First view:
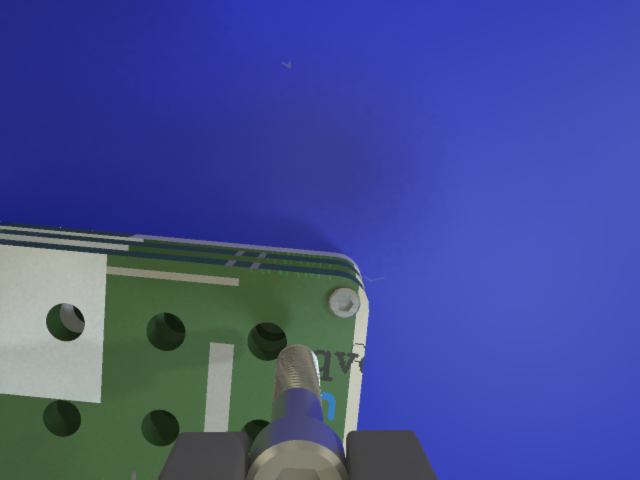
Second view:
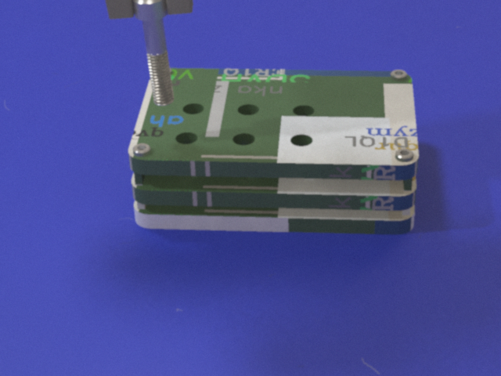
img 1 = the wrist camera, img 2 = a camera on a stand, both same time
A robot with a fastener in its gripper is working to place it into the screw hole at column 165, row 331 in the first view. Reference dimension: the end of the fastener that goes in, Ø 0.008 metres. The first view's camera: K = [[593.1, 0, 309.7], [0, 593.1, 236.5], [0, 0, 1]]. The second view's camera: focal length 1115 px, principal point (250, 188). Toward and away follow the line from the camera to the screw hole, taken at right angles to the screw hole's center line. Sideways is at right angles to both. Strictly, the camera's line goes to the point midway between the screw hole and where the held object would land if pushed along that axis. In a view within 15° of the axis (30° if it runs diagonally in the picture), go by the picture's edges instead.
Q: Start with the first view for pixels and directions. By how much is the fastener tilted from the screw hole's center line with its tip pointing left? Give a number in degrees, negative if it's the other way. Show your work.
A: Tip at (297, 363)
30 mm back along its center line: (297, 436)
If it were straight, that would be at (285, 435)
The difference has a component of 10.4 px right
At about 7.12 px/mm, that's 10.4 / 7.12 = 1.5 mm
Its rear end leans asin(1.5 / 30) = 3° that way, so its tip points left
Final answer: 3

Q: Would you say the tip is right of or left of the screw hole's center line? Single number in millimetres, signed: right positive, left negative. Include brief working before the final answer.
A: Tip at (297, 363), screw hole at (165, 331)
Gap along the axis ≈ 17.9 mm
Pushed straight in, it lands at (301, 335)
Its miss has a component of 120.5 px right
Scale that way ≈ 4.54 px/mm
Offset = 120.5 / 4.54 = 26.5 mm
Final answer: 26.5
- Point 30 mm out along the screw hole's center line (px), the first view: (118, 382)
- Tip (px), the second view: (164, 101)
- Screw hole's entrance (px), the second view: (243, 139)
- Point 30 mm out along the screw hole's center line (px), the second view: (241, 71)
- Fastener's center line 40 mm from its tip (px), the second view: (150, 5)
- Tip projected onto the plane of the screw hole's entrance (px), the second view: (167, 140)
